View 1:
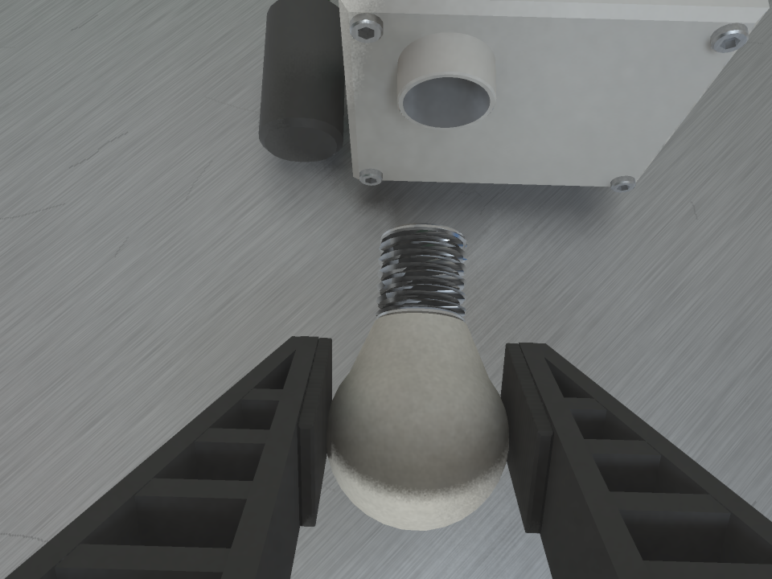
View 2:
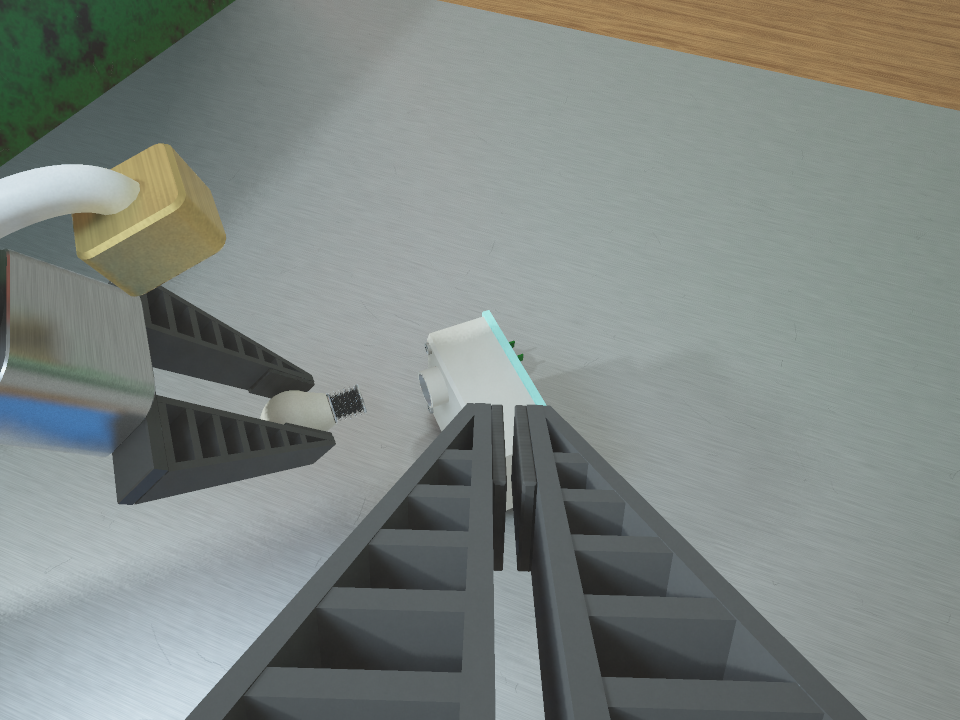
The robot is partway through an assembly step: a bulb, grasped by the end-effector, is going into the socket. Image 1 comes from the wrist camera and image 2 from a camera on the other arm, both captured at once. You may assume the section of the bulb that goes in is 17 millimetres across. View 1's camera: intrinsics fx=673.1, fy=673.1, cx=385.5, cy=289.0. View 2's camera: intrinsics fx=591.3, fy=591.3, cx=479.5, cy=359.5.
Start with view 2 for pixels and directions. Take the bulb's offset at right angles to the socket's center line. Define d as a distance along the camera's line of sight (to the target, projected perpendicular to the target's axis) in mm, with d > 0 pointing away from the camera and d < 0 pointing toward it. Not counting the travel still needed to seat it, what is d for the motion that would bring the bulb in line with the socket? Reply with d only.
1.6
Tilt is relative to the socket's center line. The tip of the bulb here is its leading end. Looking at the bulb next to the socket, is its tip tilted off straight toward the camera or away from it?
Its tip is tilted off toward the camera.
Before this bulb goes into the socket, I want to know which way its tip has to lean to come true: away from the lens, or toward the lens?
Away from the lens
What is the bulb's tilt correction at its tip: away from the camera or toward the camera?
The tip needs 1.6° away from the camera.
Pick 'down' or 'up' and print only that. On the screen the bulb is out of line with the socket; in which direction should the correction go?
down
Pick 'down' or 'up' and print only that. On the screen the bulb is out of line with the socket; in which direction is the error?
up
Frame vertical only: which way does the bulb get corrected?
Toward the bottom
